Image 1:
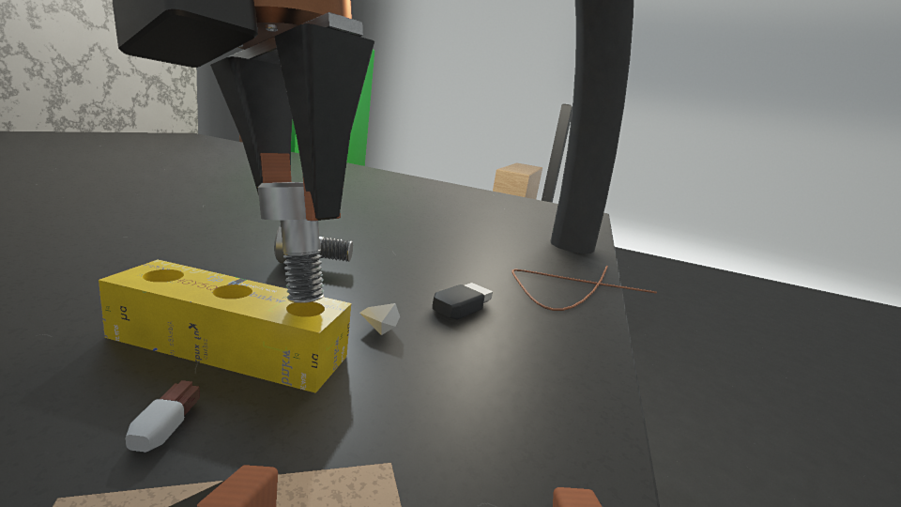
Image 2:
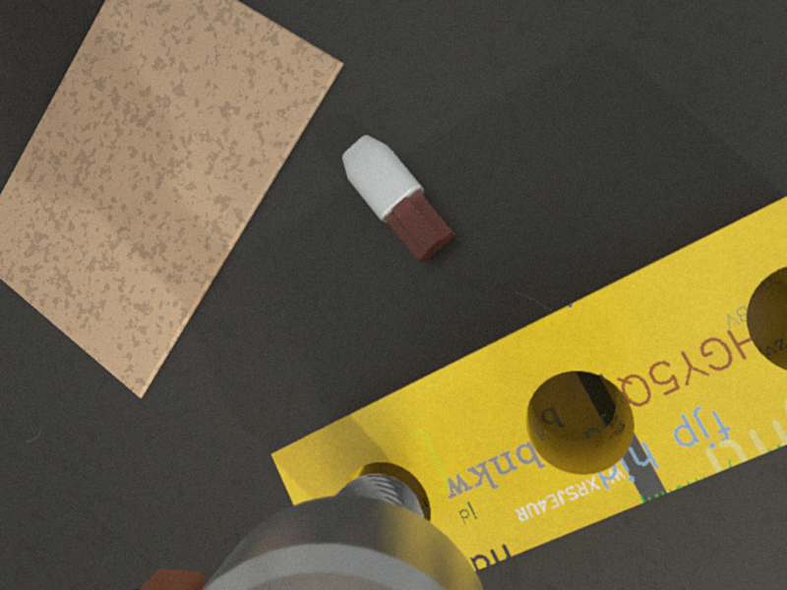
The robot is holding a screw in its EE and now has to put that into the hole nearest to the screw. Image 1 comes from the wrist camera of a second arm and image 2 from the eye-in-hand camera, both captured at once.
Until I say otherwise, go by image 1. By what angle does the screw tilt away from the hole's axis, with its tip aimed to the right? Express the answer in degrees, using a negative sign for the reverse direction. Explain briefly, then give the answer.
Tip at (306, 298)
50 mm back along its center line: (298, 207)
If it were straight, that would be at (310, 210)
The difference has a component of 12.4 px to the left
At about 2.0 px/mm, that's 12.4 / 2.0 = 6.2 mm
Its back end leans asin(6.2 / 50) = 7° that way, so its tip points to the right
Answer: 7
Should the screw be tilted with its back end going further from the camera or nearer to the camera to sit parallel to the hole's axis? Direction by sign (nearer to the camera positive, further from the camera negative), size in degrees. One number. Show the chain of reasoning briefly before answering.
If it were straight, the screw would be seen about 65° from end-on
It's seen about 75° from end-on
Its back end leans 75 - 65 = 10° further from the camera, so its tip points nearer to the camera
Answer: 10
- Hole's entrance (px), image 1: (305, 308)
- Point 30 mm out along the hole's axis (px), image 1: (308, 257)
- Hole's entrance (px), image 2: (384, 510)
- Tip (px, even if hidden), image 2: (376, 519)
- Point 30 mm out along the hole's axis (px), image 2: (334, 569)
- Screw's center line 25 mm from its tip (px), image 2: (363, 573)
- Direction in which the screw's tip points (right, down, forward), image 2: [0.05, 0.03, 1.00]
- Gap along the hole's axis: 6.2 mm
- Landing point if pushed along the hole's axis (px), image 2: (384, 510)
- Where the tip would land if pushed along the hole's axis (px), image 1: (305, 308)
